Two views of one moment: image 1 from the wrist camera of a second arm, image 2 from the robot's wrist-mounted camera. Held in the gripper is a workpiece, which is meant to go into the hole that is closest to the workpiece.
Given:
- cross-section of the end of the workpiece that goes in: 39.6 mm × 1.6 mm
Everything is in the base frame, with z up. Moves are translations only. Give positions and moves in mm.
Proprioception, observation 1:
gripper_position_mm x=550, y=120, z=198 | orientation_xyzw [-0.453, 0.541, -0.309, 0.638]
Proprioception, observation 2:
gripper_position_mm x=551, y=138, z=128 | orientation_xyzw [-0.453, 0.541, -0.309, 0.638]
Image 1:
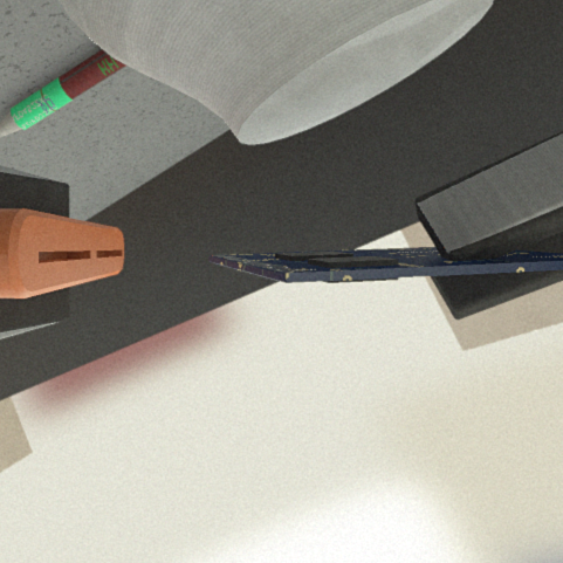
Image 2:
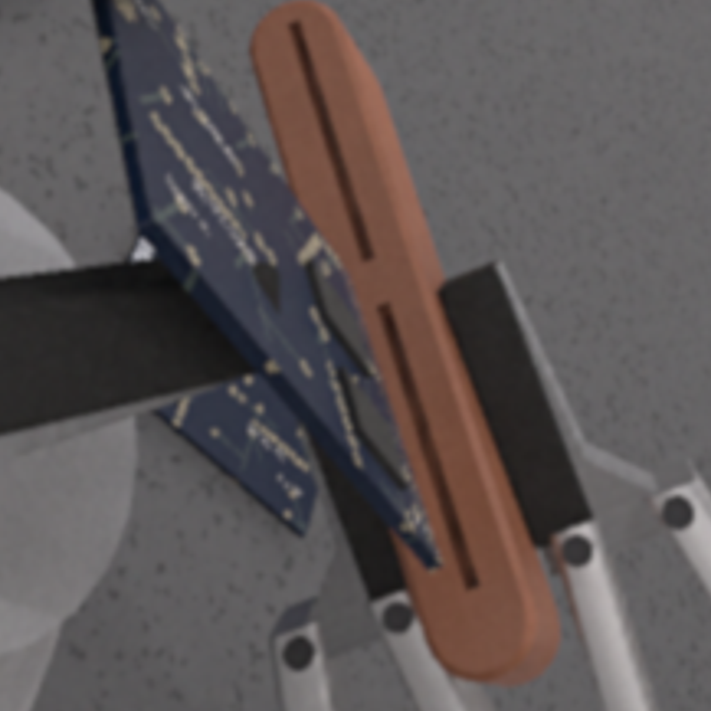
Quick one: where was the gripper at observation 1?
x=550, y=120, z=198
